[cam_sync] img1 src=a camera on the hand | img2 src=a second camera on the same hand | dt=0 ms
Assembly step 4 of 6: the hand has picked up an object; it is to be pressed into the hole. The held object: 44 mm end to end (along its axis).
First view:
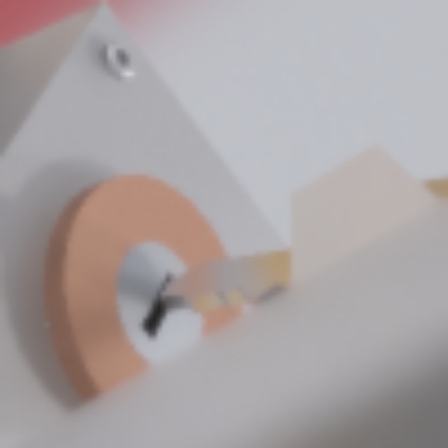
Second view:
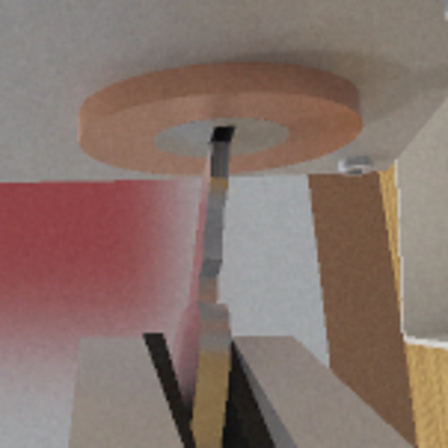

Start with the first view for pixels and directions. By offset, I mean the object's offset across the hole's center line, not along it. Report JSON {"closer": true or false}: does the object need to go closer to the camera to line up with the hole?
{"closer": true}
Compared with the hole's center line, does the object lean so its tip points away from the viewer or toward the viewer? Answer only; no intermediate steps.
Toward
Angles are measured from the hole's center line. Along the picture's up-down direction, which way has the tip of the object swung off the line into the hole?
Upward
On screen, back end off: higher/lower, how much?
Lower, 6°
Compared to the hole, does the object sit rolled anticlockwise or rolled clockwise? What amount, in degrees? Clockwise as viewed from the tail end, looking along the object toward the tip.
Clockwise, 4 deg
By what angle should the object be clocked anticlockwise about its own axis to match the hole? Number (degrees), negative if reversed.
4
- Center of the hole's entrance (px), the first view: (160, 305)
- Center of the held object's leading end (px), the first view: (167, 296)
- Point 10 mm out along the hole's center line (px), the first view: (229, 287)
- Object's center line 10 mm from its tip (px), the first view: (242, 286)
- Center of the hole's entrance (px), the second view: (221, 138)
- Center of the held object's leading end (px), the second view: (219, 144)
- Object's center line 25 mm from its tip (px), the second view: (195, 368)
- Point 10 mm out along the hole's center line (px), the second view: (226, 226)
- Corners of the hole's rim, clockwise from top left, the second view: (214, 125), (236, 125), (227, 149), (206, 150)
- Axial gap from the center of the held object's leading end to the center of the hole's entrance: 0.3 mm
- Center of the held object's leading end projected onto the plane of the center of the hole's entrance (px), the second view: (219, 142)
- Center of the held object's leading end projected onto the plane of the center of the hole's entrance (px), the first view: (165, 297)
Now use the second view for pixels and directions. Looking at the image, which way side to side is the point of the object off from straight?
Right
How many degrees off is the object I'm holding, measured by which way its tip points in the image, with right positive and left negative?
8°
